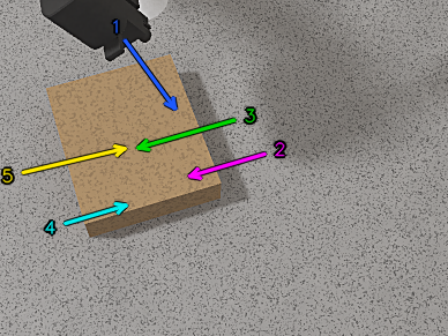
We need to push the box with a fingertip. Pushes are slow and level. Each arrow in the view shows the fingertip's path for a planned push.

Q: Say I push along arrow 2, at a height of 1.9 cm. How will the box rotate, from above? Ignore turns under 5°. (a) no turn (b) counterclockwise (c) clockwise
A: c
